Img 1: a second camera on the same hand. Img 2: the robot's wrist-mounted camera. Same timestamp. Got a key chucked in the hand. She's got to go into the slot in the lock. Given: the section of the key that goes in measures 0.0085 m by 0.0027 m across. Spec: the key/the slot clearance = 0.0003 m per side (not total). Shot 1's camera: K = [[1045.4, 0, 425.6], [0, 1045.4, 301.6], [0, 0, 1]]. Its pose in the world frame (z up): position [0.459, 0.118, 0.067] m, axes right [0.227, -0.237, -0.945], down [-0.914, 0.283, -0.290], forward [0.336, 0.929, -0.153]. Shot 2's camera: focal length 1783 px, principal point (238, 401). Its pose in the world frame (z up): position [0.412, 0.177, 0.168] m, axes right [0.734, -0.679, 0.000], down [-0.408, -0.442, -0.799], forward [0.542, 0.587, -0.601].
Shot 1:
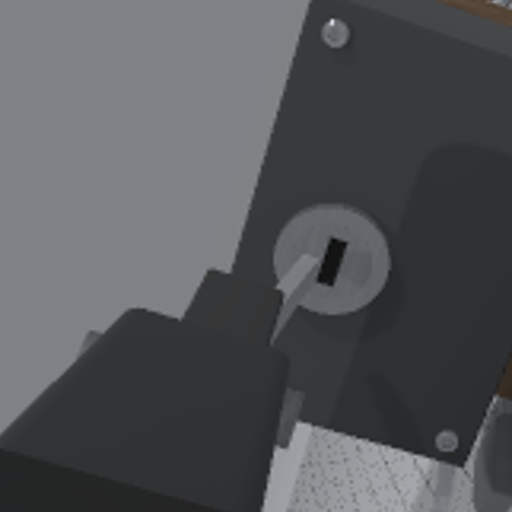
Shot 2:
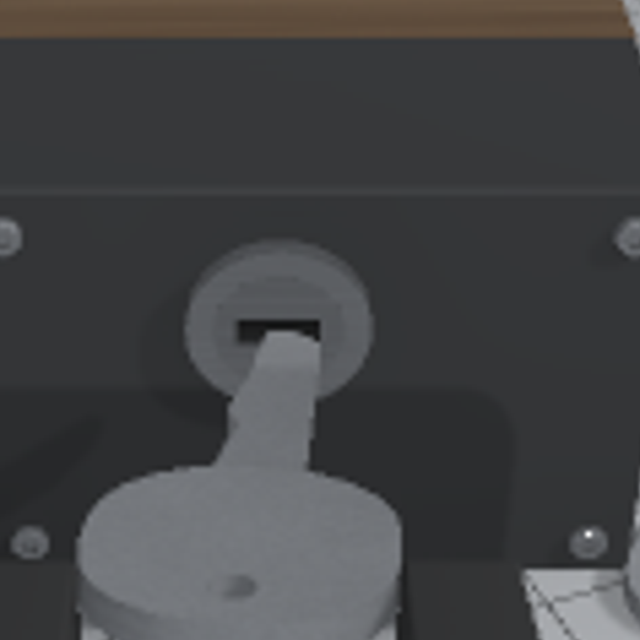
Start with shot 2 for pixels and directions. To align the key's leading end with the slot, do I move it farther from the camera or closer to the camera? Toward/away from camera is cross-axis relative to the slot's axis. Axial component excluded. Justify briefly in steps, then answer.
Shot 2: tip at (280, 342), slot at (278, 332)
Shot 1: tip at (310, 271), slot at (331, 262)
Let g be the gap along the axis, d the offset away from shot 2's camera, and s the offset to the right in shot 2
s ≈ 0.2 mm
In shot 2 it looks 1.1 mm out along the axis: 0.57 g + 0.82 d = 1.1
In shot 1 it looks -3.3 mm across the axis (right is positive): 0.99 d + 0.11 s = -3.3
Solving: g = 6.8 mm, d = -3.4 mm
=> farther

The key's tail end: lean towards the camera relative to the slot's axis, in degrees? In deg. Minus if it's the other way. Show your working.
If it were straight, the key would be seen about 35° from end-on
It's seen about 23° from end-on
Its tail end leans 35 - 23 = 12° closer to the camera, so its tip points farther from the camera
=> 12

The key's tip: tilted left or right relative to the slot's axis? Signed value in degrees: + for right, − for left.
5
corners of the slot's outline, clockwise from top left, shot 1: (330, 236), (348, 242), (333, 287), (315, 281)
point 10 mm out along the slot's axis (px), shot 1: (328, 284)
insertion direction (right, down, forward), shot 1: [-0.02, -0.41, 0.91]
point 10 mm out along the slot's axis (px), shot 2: (280, 386)
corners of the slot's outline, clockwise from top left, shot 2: (237, 319), (320, 319), (320, 344), (237, 344)
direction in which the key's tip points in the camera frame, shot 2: [0.09, -0.41, 0.91]
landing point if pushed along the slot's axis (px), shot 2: (279, 306)
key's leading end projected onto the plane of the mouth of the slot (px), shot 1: (313, 256)
